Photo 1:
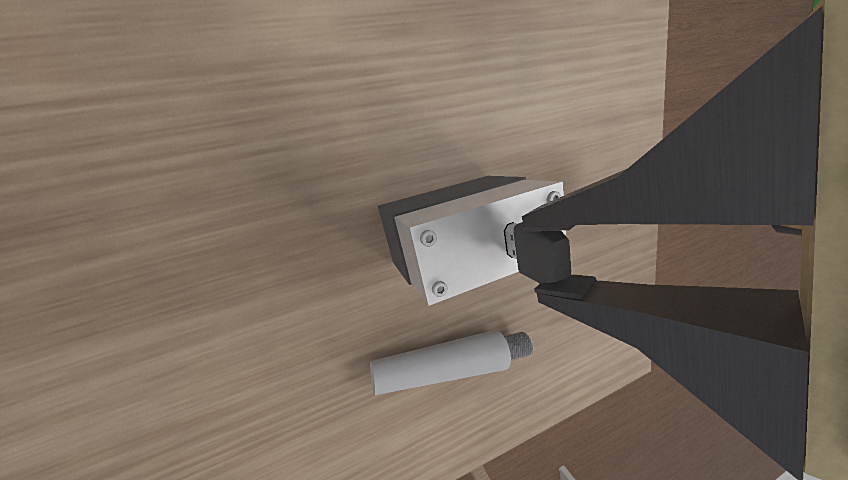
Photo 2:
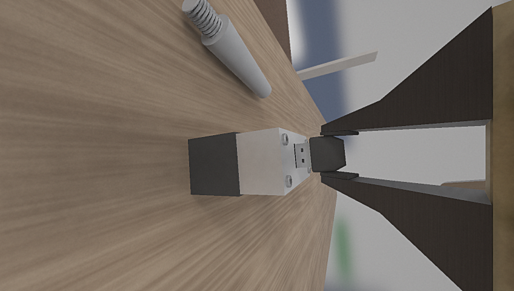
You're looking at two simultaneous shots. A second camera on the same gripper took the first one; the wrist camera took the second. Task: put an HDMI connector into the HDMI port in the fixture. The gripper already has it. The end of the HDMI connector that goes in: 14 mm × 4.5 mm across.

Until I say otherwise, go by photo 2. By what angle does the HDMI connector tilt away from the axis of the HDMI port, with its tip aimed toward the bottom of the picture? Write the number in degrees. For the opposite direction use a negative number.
0

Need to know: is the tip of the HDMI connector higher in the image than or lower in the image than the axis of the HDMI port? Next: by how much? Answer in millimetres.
0.0 mm
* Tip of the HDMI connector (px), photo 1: (511, 241)
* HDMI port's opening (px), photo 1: (510, 240)
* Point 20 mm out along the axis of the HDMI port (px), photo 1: (547, 254)
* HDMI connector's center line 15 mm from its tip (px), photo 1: (537, 250)
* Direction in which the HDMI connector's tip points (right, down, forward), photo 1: [-0.32, -0.22, 0.92]
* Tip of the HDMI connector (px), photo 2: (296, 155)
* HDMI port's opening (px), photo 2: (295, 155)
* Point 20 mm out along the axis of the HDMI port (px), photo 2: (332, 153)
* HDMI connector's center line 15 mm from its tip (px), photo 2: (322, 154)
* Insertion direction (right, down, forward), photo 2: [-0.89, 0.10, 0.45]
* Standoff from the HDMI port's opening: 0.2 mm
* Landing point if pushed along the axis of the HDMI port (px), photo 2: (295, 155)
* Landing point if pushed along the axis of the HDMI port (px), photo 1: (510, 240)

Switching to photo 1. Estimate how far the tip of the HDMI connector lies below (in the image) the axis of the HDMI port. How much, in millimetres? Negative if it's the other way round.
-0.1
